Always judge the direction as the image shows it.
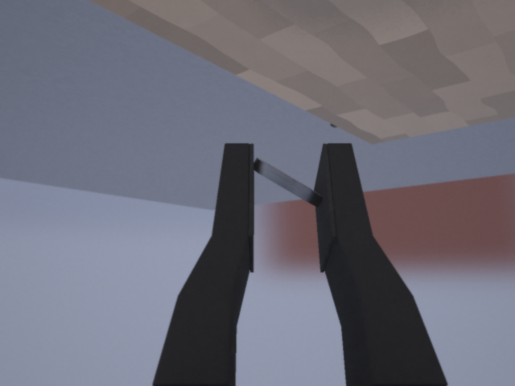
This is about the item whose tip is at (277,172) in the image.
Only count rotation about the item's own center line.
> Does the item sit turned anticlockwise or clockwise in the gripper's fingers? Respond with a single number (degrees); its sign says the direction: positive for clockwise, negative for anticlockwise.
30
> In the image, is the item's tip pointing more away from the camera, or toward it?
Away
